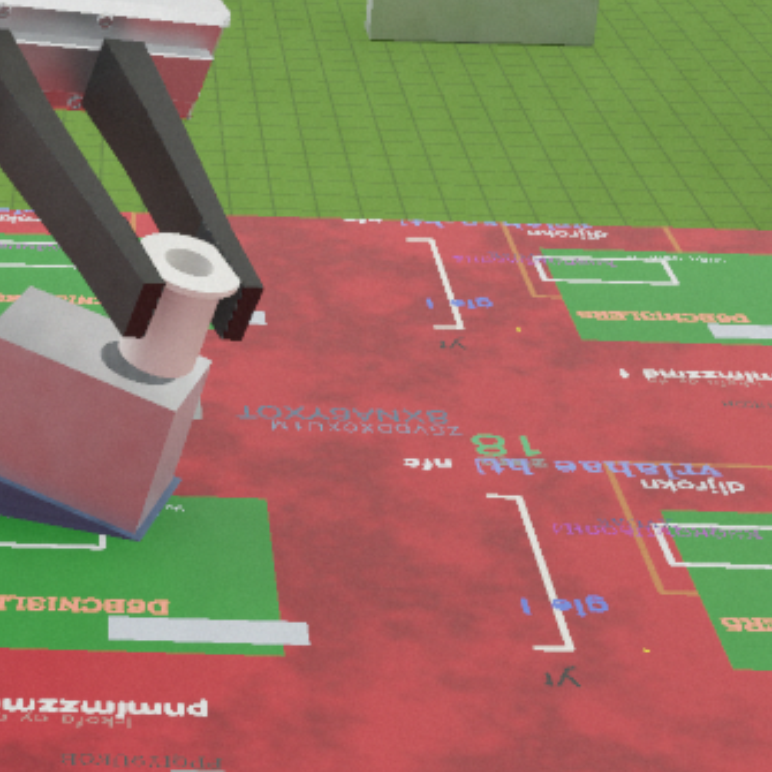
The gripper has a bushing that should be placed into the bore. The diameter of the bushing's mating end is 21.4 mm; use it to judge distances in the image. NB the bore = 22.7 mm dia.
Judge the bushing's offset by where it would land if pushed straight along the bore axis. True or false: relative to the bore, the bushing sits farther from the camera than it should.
False
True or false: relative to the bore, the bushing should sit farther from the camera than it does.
True
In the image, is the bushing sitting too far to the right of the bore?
Yes
